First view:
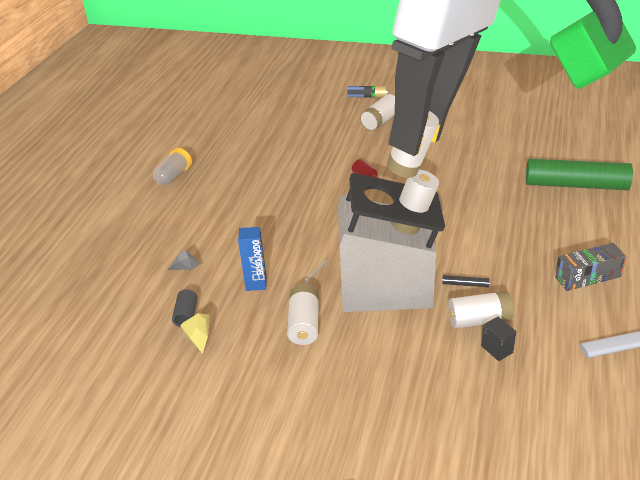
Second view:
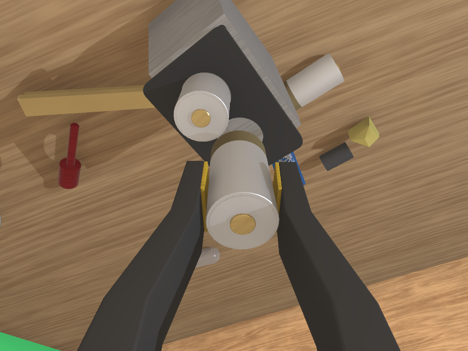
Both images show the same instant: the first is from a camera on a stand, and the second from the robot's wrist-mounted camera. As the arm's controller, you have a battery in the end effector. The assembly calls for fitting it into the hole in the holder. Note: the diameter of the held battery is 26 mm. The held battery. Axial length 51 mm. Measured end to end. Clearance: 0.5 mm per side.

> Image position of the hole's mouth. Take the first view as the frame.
(379, 195)

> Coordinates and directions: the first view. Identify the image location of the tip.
(402, 167)

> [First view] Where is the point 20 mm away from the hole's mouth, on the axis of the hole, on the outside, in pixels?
(386, 175)

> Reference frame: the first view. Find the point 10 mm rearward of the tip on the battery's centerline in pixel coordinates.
(406, 158)

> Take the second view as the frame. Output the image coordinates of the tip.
(238, 155)

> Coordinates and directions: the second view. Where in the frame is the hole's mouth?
(239, 139)

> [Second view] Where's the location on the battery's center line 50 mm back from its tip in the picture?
(242, 223)

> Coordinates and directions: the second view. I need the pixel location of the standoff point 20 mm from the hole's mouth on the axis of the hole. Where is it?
(239, 157)

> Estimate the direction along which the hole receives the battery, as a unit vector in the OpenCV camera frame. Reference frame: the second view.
[0.02, -0.56, 0.83]

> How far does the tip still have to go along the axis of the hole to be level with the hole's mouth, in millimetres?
34 mm

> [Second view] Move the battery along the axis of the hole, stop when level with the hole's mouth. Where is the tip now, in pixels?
(238, 124)

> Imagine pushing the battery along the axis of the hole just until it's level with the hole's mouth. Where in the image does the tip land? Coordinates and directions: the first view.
(389, 200)

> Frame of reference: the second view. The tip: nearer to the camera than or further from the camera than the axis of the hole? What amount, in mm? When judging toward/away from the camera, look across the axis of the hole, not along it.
nearer, 9 mm

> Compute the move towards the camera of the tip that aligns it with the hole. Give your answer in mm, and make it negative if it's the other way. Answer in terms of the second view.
-9

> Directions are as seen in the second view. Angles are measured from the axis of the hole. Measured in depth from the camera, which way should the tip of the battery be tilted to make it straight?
Toward the camera

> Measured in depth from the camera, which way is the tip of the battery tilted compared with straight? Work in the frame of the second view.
Away from the camera

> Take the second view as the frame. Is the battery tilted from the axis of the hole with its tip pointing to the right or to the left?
left

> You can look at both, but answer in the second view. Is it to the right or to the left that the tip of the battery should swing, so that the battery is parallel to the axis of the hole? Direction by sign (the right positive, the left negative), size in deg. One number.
2

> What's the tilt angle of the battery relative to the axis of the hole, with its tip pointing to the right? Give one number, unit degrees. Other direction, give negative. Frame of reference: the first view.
-1

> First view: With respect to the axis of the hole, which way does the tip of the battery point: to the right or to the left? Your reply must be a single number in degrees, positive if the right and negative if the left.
-1
